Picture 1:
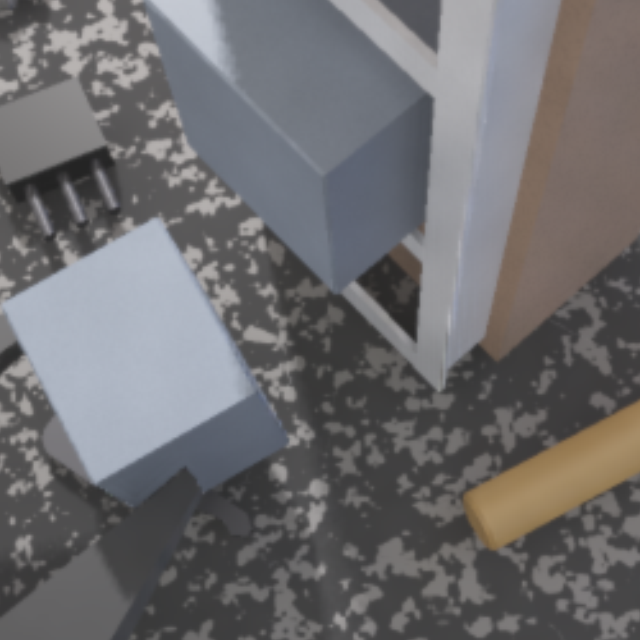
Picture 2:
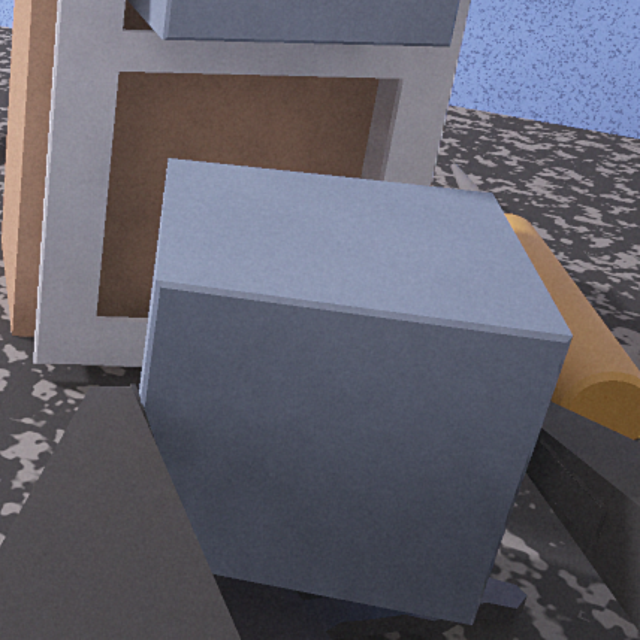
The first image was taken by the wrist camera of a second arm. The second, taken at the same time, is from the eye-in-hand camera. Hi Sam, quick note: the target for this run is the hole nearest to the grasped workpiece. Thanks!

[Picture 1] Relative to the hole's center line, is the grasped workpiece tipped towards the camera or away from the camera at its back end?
Away
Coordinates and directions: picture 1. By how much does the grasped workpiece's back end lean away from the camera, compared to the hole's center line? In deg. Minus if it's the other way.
+10
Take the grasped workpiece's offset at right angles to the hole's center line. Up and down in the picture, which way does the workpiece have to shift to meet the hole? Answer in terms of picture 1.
Up
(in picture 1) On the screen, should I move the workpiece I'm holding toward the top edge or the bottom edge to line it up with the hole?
top
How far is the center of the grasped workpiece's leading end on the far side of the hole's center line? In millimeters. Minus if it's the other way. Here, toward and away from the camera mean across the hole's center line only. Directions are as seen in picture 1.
+2
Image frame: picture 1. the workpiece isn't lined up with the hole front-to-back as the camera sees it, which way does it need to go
forward, toward the camera
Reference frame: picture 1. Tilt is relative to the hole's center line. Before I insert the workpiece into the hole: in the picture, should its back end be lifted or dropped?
Dropped
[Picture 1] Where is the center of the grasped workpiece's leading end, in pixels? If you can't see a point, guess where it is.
[229, 336]
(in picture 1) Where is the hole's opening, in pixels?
[343, 237]
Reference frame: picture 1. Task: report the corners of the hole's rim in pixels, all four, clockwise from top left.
[259, 102], [422, 263], [415, 353], [280, 216]
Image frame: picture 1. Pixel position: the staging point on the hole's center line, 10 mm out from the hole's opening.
[306, 268]
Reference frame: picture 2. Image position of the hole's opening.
[241, 205]
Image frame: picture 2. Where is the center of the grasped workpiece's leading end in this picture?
[298, 302]
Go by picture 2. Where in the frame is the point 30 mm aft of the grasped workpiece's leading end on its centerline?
[317, 441]
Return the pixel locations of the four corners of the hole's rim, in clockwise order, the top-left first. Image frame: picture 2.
[118, 71], [403, 78], [354, 329], [95, 320]
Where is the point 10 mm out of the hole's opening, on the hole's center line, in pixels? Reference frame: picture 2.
[259, 229]
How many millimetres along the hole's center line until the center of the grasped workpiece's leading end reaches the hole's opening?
31 mm
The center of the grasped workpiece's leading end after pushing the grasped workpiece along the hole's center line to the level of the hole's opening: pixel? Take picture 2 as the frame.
[239, 217]
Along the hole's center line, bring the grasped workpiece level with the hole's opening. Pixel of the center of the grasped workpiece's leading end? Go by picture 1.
[343, 241]
